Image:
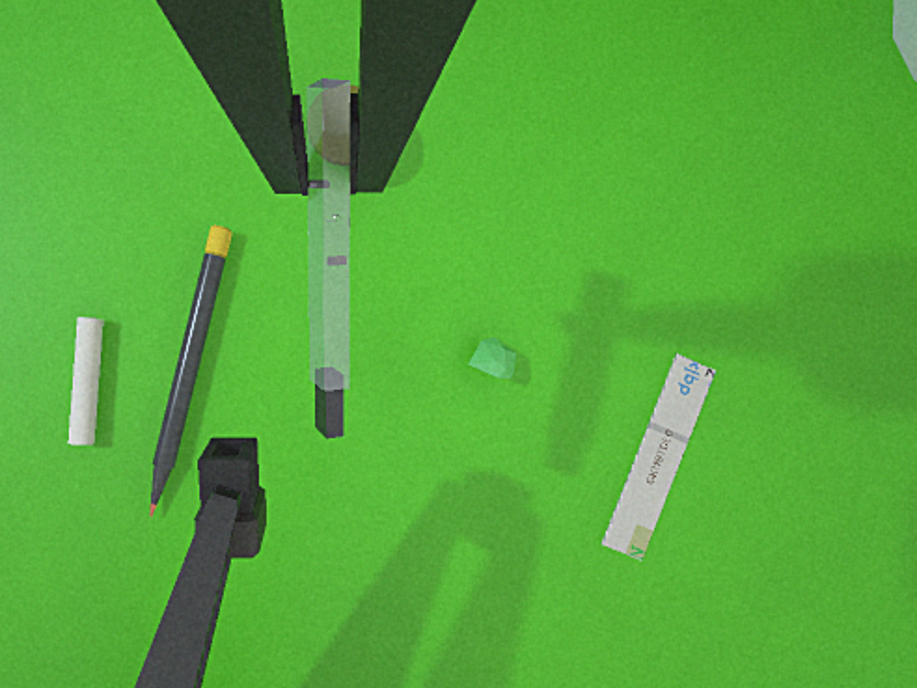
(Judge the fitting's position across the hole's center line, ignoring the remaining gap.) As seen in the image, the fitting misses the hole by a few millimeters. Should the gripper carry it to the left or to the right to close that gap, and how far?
To the left, 23.7 mm
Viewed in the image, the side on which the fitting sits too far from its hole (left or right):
Right
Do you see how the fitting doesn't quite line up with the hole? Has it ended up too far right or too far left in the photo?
It's ended up too far right.
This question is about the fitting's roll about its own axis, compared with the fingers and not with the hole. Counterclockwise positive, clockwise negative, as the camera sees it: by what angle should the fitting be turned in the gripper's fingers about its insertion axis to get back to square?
-22°
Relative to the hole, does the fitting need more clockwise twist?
Yes.
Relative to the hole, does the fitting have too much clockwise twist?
No.
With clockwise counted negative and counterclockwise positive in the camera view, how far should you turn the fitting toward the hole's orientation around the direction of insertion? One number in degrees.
-22°
